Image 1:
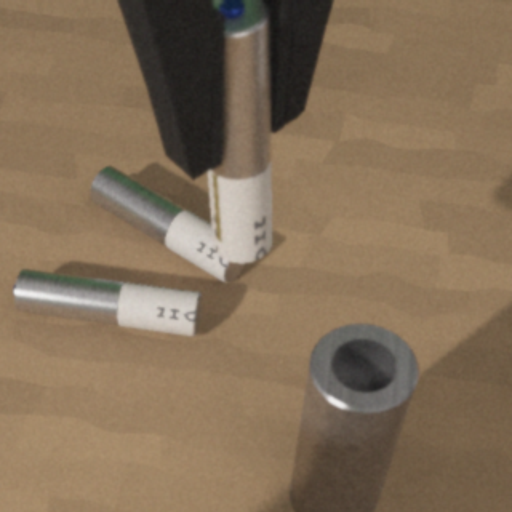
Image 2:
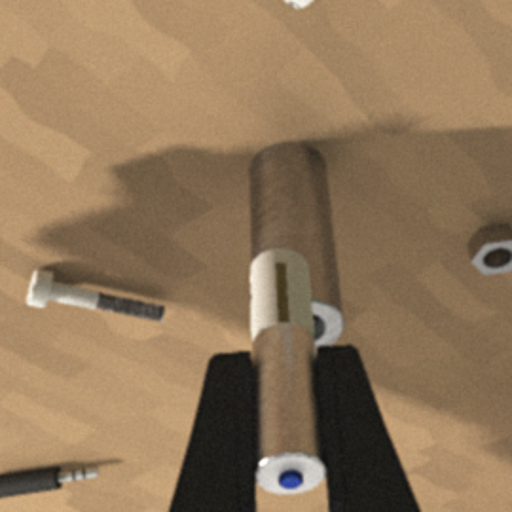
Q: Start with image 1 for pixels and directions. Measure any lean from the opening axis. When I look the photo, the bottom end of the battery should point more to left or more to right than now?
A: left
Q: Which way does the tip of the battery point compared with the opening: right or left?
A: Right
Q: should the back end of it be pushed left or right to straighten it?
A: right
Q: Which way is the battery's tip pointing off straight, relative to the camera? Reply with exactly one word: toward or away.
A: toward
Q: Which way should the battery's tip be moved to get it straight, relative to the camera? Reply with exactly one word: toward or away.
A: away
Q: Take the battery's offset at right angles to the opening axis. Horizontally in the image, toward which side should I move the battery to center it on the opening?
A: The right.
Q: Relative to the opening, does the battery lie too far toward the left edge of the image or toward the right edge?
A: It lies too far toward the left edge.
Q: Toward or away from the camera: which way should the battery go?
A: Toward the camera
